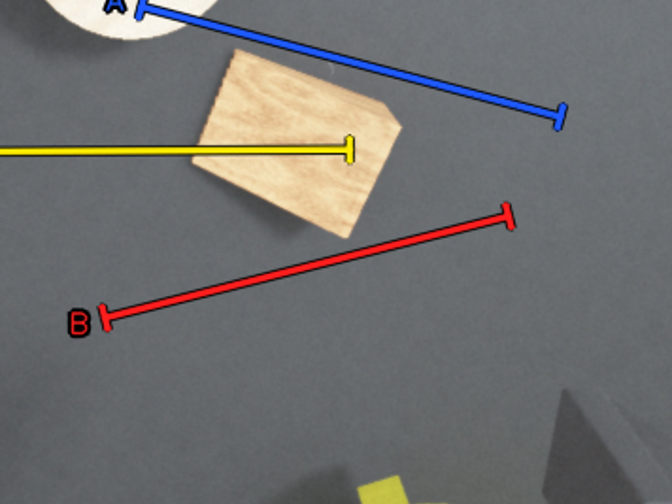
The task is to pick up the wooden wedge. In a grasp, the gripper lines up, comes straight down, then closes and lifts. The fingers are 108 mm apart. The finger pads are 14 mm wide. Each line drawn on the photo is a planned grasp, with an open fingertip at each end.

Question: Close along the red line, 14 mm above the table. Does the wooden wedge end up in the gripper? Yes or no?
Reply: No
